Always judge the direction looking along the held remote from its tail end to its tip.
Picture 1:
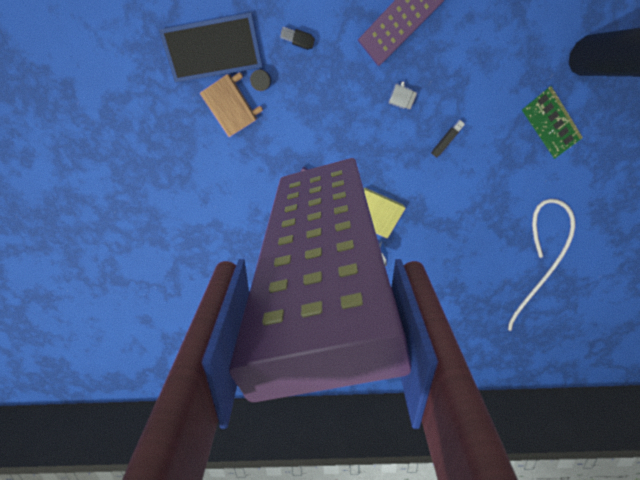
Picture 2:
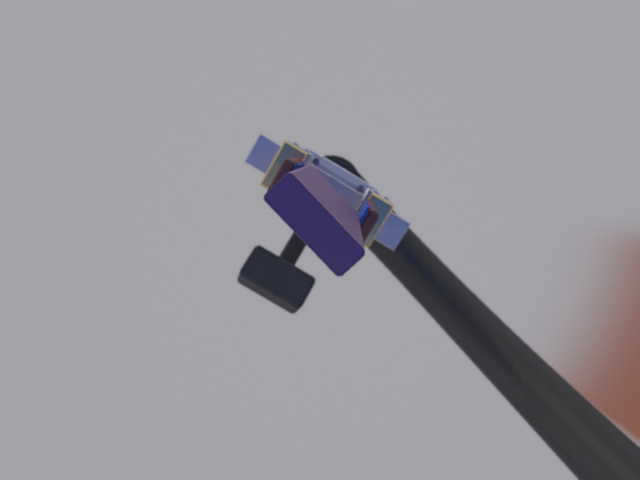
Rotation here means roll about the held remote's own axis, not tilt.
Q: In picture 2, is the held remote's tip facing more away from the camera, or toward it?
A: toward

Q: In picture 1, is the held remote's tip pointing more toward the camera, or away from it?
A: away

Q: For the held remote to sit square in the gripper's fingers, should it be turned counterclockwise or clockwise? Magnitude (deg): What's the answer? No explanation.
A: 16° clockwise

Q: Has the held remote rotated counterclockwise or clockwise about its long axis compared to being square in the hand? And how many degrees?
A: 16° counterclockwise
